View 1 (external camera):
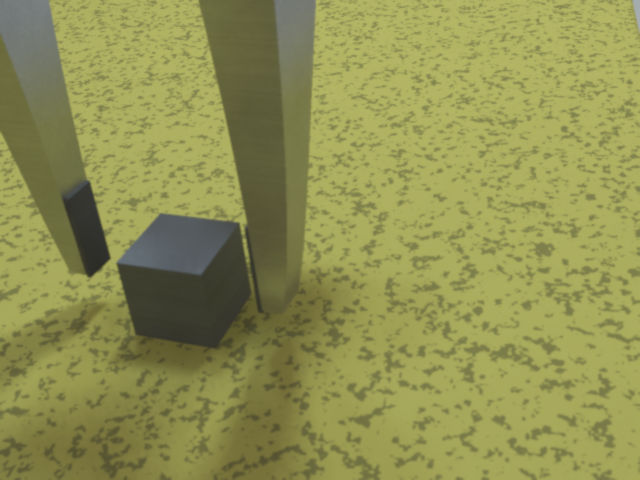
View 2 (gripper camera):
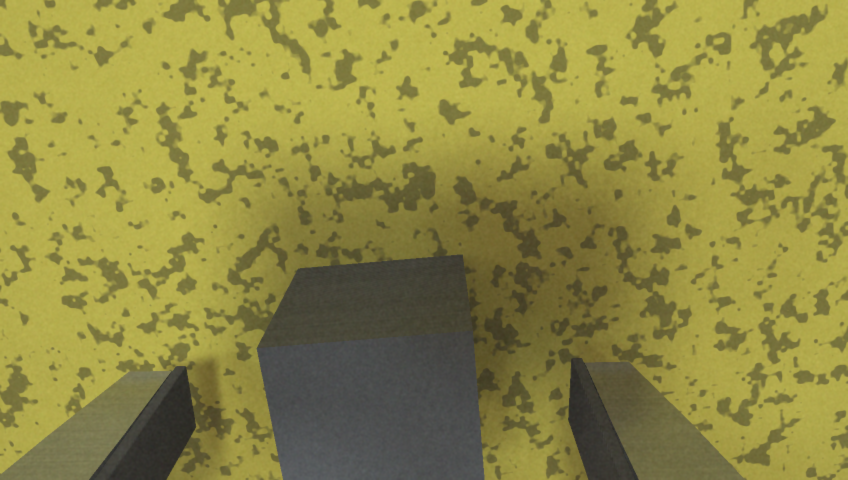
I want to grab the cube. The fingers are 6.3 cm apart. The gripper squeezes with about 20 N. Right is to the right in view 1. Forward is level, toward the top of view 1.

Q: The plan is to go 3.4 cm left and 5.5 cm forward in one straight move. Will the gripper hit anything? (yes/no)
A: yes
